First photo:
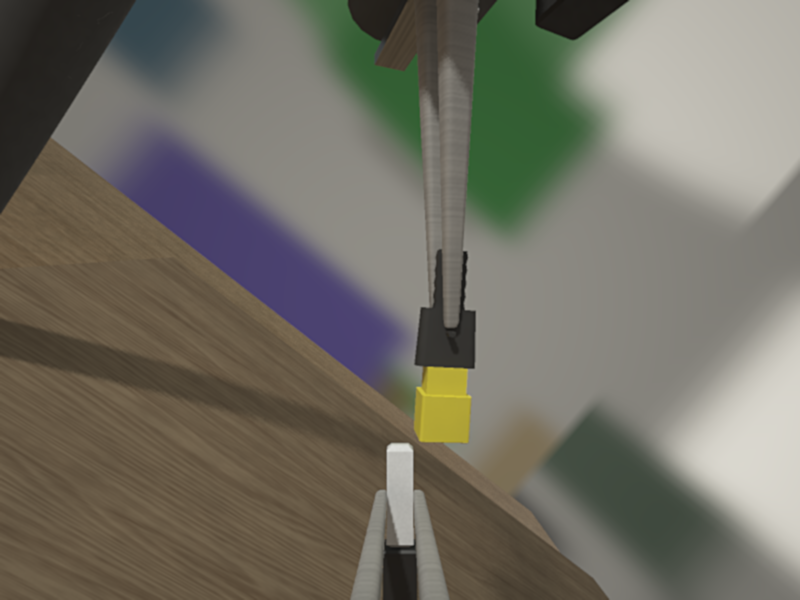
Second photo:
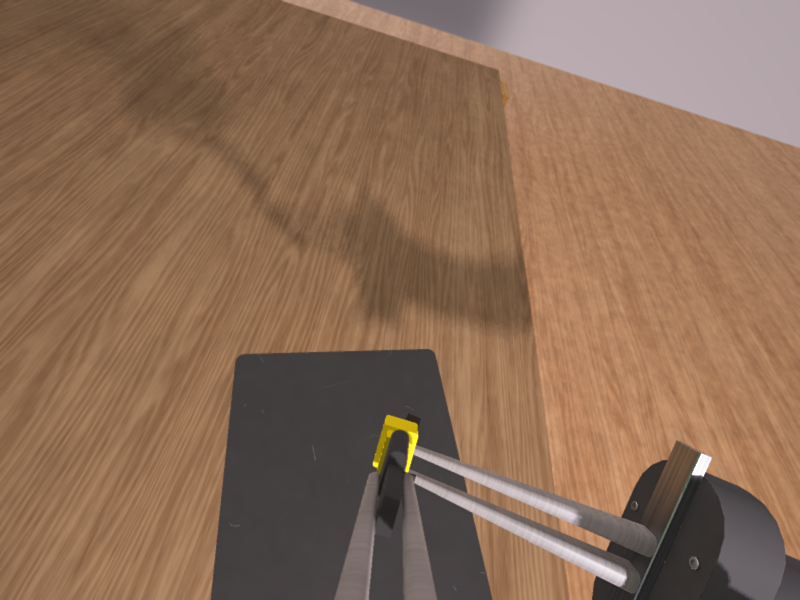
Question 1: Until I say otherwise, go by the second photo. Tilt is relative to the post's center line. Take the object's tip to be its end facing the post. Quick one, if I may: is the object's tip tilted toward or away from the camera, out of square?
Away
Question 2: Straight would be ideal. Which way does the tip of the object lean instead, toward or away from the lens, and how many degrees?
Away from the lens, 4°
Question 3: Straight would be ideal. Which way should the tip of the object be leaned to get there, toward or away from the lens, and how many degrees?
Toward the lens, 4°
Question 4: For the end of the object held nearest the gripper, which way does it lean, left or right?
right
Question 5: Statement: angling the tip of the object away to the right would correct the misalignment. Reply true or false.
true
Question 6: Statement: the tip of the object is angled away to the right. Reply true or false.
false
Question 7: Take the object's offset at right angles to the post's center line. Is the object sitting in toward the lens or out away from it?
in
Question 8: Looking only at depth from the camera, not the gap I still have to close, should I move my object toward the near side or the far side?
Toward the far side.
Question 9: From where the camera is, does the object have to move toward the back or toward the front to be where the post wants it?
back
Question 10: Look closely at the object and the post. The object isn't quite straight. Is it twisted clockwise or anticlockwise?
anticlockwise
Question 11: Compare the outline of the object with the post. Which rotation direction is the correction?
Clockwise
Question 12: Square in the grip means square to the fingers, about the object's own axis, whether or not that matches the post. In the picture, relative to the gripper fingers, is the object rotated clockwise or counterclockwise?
It's rotated clockwise.
